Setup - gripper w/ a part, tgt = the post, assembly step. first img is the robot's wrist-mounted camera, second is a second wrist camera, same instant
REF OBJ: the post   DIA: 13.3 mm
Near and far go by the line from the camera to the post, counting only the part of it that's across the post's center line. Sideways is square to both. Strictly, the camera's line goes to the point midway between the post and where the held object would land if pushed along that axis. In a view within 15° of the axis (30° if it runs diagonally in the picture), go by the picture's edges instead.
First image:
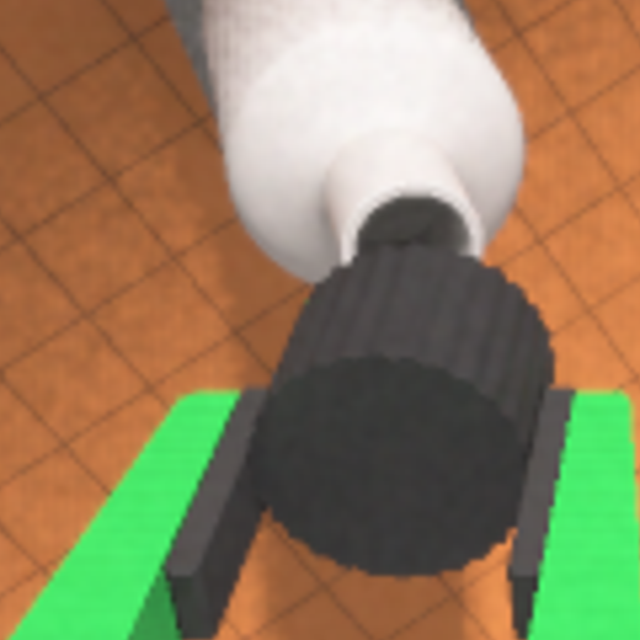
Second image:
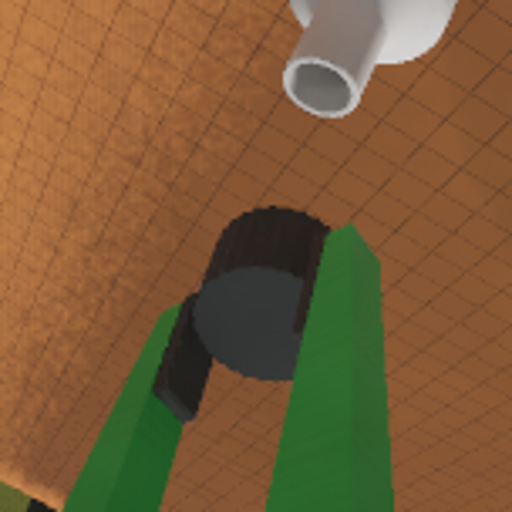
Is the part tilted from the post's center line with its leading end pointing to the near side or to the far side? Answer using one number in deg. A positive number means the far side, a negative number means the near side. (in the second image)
20

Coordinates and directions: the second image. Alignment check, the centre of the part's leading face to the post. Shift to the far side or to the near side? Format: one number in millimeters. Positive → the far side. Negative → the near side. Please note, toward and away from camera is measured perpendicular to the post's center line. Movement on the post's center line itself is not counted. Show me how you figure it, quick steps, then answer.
The second image: leading end at (282, 263), post at (319, 88)
The first image: leading end at (426, 354), post at (413, 248)
Let g be the gap along the axis, d the offset away from the second image's camera, and s the offset to the right in the second image
s ≈ 6.1 mm
In the second image it looks 25.0 mm out along the axis: 0.74 g + 0.68 d - 0.02 s = 25.0
In the first image it looks -1.9 mm across the axis (right is positive): 0.92 d - 0.39 s = -1.9
Solving: g = 33.5 mm, d = 0.5 mm
Answer: -0.5

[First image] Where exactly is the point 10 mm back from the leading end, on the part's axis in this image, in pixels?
(401, 433)

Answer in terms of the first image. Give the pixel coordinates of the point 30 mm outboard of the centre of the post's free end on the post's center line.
(466, 386)

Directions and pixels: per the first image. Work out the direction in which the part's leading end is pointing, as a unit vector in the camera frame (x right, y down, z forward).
[0.00, -0.51, 0.86]

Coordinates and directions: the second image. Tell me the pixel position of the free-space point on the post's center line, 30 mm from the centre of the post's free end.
(253, 225)

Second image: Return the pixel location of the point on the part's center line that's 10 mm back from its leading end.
(270, 306)

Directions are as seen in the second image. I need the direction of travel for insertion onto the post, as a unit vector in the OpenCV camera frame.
[0.22, -0.72, 0.66]

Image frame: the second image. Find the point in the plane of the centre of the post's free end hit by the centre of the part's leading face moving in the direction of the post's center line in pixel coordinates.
(352, 106)

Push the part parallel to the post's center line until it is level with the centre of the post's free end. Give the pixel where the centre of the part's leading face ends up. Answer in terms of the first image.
(372, 202)

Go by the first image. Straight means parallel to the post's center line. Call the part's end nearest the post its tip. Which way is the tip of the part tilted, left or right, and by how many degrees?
Right, 20 degrees

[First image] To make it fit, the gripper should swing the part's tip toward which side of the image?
Left

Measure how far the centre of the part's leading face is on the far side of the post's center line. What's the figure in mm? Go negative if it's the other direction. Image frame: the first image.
-5.7
